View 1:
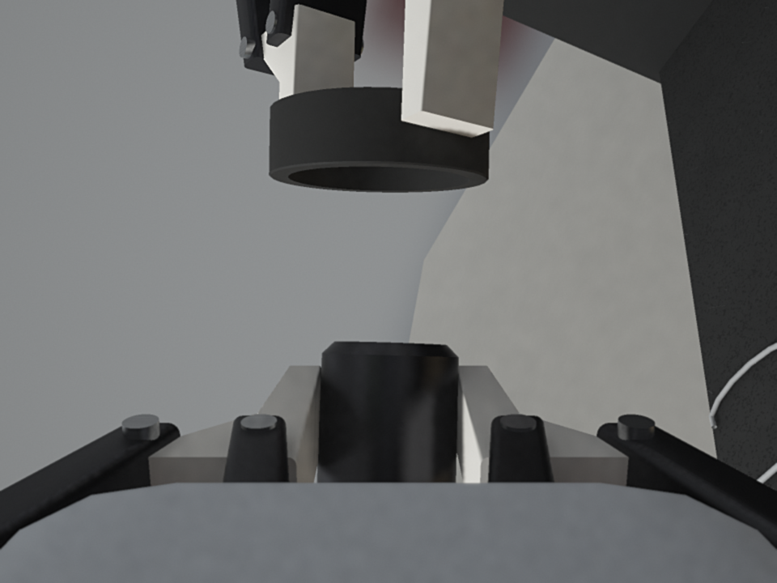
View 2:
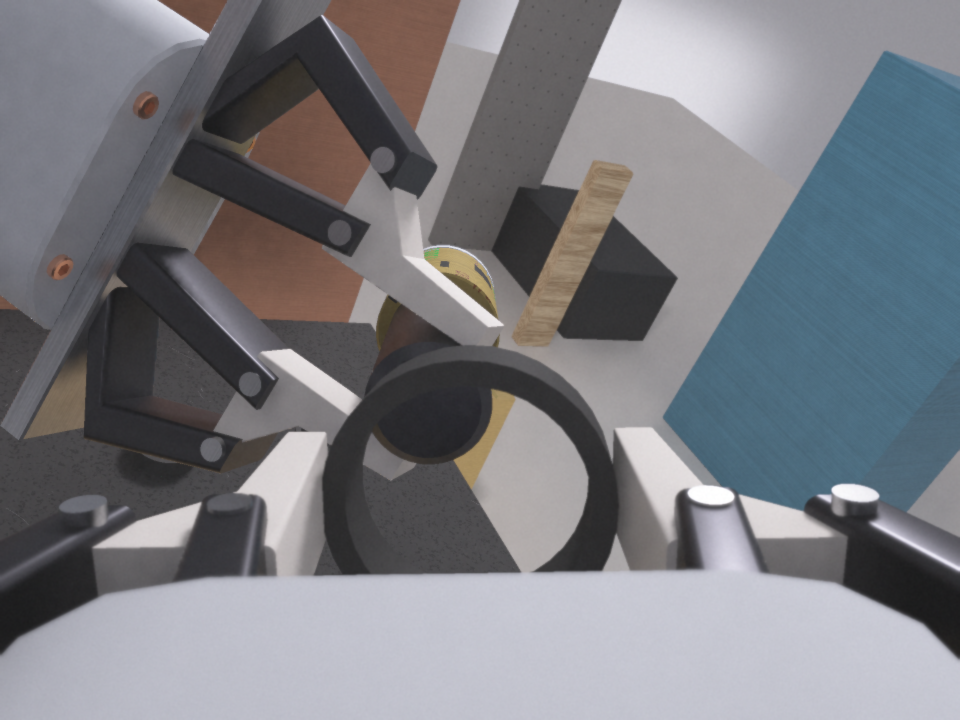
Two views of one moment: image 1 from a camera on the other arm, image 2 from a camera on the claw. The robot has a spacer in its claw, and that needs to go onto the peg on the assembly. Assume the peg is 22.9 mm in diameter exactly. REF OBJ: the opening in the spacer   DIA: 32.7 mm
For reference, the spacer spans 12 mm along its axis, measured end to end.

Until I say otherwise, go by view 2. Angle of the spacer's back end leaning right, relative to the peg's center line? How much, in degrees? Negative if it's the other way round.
-5
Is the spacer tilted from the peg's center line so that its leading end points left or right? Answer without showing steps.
right
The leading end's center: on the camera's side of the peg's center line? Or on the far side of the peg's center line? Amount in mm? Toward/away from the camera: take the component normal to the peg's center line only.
far side, 0.9 mm
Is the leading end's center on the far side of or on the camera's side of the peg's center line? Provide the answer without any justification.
far side
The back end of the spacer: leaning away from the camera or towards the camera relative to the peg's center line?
towards
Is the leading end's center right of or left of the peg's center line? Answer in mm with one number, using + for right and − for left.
8.0
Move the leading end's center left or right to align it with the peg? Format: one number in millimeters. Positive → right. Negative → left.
-8.0
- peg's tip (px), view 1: (390, 343)
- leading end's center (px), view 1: (378, 180)
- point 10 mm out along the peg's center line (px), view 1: (392, 283)
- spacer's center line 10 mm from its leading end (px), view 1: (379, 124)
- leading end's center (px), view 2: (474, 479)
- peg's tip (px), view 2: (427, 407)
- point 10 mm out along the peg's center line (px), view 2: (425, 426)
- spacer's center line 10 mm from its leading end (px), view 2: (468, 502)
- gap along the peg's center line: 29.5 mm
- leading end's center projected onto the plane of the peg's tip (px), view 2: (473, 415)
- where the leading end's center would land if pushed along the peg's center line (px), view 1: (373, 343)
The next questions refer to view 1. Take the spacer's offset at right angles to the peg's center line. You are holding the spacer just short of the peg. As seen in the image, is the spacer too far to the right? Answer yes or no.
No
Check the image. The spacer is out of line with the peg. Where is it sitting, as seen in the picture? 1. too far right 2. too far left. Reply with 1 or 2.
2
